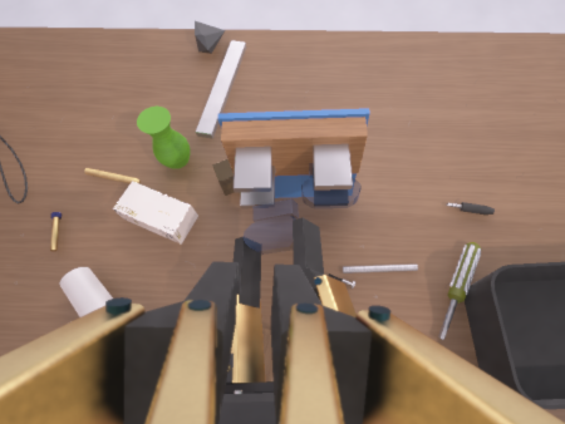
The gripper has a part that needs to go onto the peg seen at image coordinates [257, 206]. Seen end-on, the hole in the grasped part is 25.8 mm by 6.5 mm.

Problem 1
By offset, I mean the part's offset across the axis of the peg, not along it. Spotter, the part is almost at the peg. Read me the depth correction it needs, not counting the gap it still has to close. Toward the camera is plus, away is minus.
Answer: -6.5 mm

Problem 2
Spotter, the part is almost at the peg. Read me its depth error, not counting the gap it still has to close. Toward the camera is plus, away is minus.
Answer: +6.5 mm

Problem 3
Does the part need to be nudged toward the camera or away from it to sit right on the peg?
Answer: Away from it

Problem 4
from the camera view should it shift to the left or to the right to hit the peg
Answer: to the left

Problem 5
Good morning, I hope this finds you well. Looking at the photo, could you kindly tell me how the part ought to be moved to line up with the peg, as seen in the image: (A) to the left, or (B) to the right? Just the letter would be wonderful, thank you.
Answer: A

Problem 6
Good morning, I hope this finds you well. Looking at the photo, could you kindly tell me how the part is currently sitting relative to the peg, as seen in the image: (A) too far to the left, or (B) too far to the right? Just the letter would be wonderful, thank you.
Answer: B

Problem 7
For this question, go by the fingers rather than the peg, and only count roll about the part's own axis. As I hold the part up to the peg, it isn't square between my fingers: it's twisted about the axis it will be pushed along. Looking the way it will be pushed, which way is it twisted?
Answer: Clockwise

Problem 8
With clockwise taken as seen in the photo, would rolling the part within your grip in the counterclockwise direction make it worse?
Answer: No

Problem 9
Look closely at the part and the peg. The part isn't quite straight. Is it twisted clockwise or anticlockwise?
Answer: anticlockwise

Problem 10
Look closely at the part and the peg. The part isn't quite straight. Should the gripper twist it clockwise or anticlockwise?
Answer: clockwise

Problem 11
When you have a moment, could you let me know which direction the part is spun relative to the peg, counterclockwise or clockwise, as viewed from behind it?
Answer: Counterclockwise
